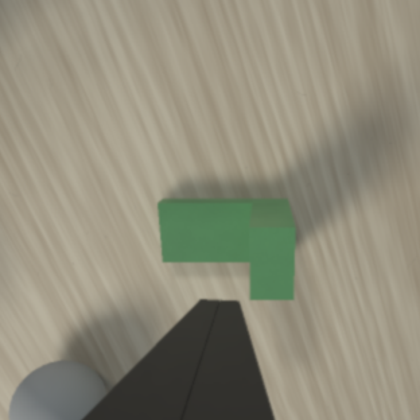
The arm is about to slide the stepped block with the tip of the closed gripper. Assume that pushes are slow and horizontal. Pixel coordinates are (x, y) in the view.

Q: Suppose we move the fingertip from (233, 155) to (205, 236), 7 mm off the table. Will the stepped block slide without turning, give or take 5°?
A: No
